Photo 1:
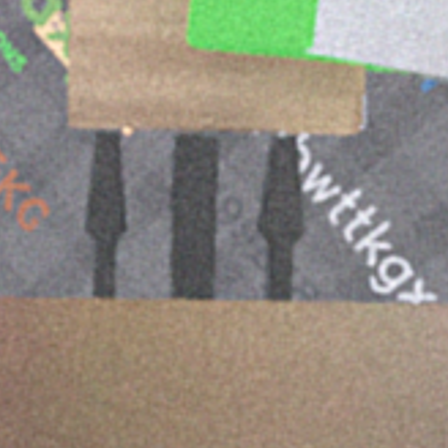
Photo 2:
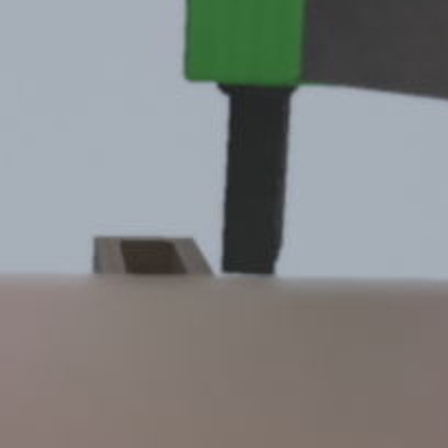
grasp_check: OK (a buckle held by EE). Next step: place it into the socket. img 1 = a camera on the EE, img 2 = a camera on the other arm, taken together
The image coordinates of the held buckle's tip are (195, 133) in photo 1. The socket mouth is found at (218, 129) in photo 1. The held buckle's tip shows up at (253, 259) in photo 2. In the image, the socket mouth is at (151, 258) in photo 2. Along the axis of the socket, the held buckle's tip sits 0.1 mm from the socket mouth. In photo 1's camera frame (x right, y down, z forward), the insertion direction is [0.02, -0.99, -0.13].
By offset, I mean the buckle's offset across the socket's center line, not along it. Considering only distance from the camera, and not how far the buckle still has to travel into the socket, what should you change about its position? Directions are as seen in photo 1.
Move it farther from the camera

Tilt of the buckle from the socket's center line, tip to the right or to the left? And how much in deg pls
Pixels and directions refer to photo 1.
0°

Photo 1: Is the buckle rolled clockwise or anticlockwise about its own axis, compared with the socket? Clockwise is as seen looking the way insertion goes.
Clockwise

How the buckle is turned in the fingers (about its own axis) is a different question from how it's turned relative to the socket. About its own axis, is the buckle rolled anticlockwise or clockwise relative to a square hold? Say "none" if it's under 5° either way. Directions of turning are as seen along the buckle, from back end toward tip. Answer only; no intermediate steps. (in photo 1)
none
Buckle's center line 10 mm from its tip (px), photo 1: (192, 229)
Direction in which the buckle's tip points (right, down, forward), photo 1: [0.02, -0.99, -0.13]
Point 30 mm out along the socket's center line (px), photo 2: (159, 32)
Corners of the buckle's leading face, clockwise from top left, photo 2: (235, 242), (282, 245), (274, 277), (220, 273)
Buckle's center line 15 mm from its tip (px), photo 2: (259, 148)
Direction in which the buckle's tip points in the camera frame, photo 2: [-0.02, 0.98, 0.21]
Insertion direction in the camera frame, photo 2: [-0.02, 0.98, 0.21]
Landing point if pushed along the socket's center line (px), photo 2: (253, 260)
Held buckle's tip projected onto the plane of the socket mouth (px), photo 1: (195, 132)
